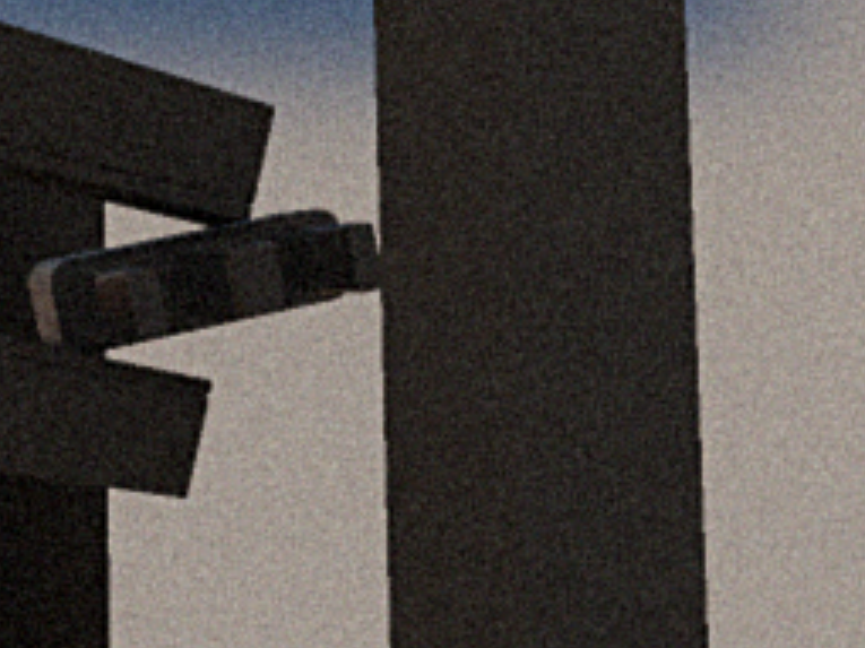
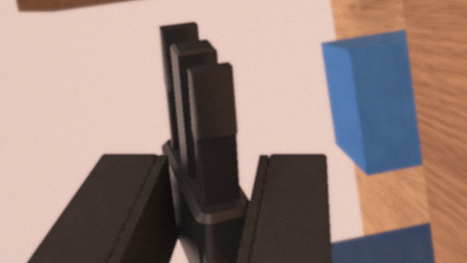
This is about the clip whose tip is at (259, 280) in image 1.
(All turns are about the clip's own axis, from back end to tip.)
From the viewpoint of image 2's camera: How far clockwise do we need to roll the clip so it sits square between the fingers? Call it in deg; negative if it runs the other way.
25.0
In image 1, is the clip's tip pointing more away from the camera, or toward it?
toward
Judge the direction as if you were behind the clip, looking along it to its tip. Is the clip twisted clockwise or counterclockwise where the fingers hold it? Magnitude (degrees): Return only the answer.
clockwise, 25.0 degrees
